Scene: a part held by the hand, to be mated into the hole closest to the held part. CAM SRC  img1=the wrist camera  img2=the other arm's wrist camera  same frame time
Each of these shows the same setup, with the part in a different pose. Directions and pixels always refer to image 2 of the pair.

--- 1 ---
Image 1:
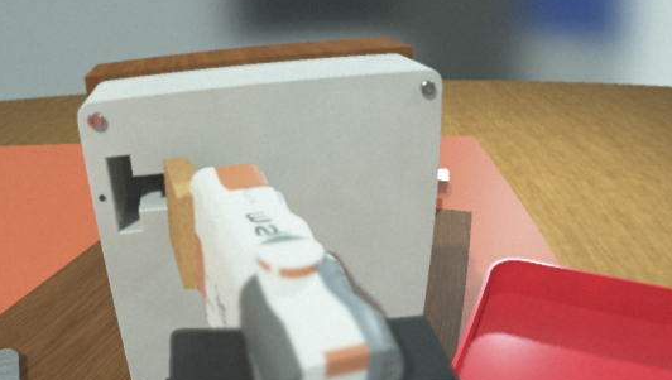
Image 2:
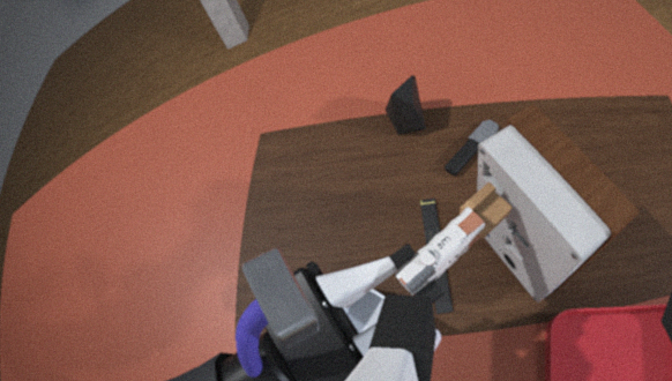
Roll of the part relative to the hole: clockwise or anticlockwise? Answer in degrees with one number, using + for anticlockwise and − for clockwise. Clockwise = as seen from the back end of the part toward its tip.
-3
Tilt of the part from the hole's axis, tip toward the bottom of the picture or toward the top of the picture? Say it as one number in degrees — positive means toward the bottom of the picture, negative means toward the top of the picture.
-8

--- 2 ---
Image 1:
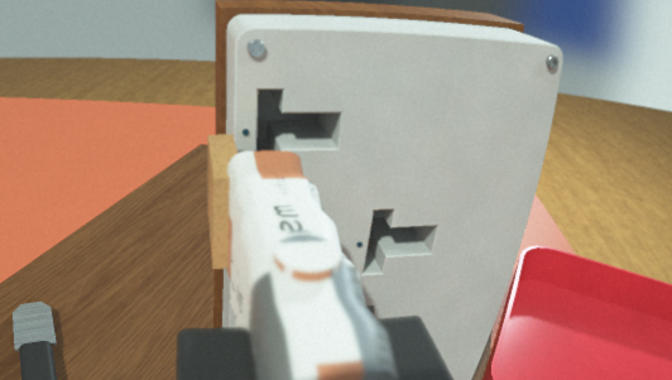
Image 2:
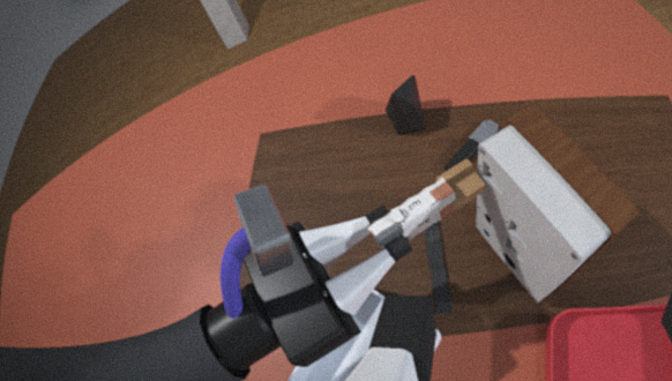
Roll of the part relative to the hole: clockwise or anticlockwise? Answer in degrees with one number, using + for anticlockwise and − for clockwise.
0
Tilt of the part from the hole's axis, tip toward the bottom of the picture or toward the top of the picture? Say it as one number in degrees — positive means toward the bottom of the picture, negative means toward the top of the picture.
0

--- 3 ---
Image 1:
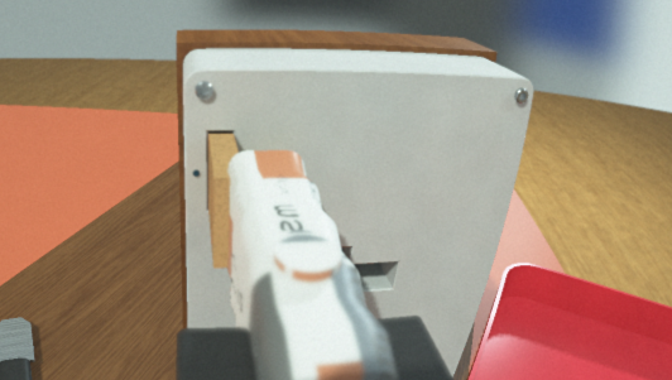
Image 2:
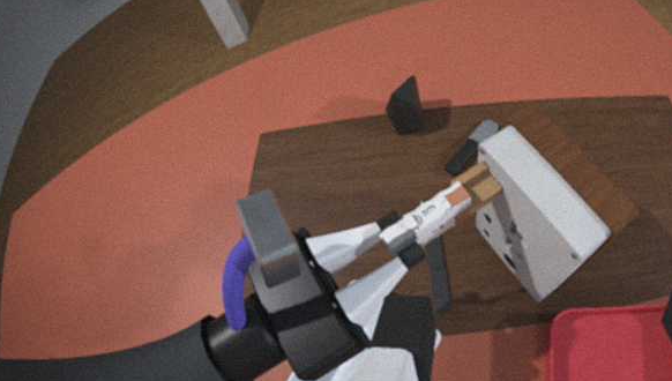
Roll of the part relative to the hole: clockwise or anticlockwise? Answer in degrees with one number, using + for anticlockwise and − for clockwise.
0
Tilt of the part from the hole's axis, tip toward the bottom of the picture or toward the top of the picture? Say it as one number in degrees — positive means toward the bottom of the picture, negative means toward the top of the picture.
0
